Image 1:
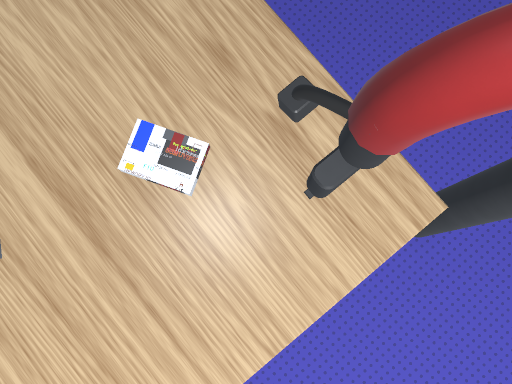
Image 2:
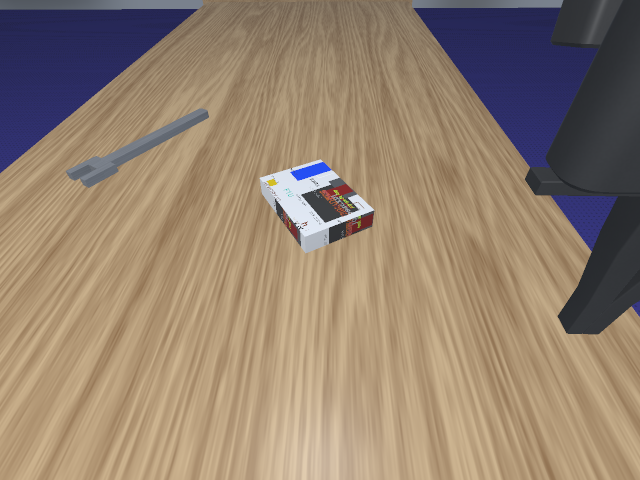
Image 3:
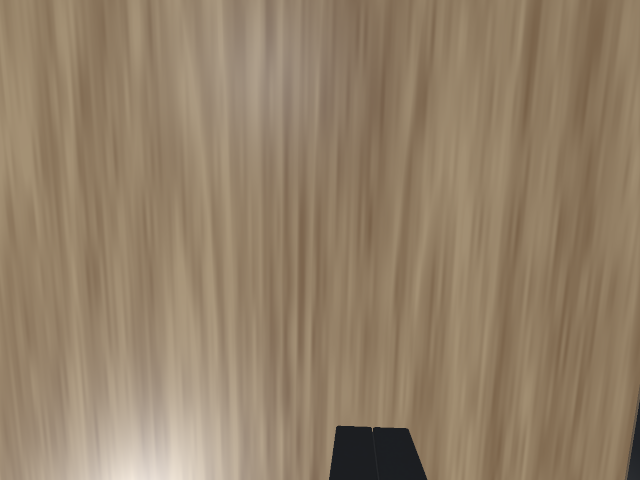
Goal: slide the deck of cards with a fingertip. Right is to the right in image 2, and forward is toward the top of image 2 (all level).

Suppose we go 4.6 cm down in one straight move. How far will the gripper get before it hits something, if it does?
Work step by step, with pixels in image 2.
Path of the gripper's tip: [577, 324] to [540, 366]
Height above the table: 5.4 cm to 0.8 cm
Nothing is in the way.
Answer: All the way
